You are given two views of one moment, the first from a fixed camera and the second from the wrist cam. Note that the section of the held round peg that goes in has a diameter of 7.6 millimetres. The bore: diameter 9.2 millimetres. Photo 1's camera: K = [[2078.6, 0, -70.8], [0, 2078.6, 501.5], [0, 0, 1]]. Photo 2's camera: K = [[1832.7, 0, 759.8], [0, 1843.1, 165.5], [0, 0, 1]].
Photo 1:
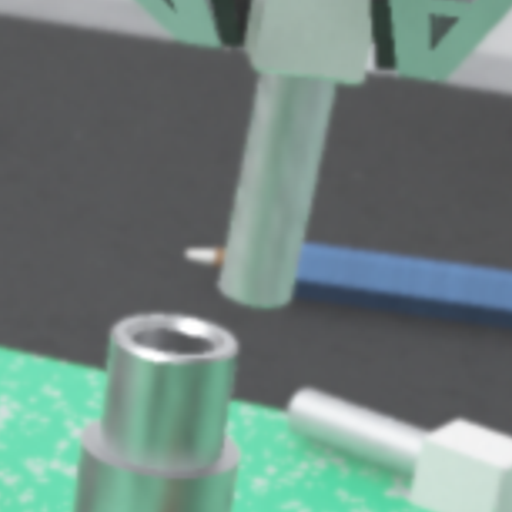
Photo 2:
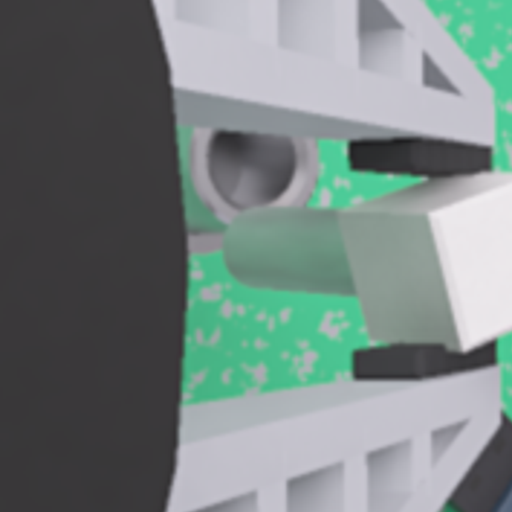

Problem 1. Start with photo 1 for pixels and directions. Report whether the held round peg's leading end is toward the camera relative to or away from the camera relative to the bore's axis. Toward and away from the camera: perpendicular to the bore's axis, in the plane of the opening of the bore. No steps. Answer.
toward
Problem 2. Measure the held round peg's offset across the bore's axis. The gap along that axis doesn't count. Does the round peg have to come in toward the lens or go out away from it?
out
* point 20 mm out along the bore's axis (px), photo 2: [369, 146]
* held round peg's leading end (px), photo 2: [257, 247]
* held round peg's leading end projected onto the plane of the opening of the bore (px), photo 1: [243, 364]
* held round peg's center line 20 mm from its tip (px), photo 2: [374, 253]
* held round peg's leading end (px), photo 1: [254, 295]
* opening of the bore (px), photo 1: [175, 336]
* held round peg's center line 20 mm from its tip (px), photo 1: [291, 109]
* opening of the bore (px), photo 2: [258, 159]
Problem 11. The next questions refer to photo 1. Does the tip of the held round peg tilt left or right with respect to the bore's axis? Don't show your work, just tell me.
left
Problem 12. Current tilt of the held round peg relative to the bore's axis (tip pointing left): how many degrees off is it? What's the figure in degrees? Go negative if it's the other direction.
3
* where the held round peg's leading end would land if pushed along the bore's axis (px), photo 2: [217, 249]
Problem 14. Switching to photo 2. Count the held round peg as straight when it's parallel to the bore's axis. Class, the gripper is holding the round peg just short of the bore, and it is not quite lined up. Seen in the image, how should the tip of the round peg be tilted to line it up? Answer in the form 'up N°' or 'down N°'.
down 3°
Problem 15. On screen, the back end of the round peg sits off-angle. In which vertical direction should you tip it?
Up
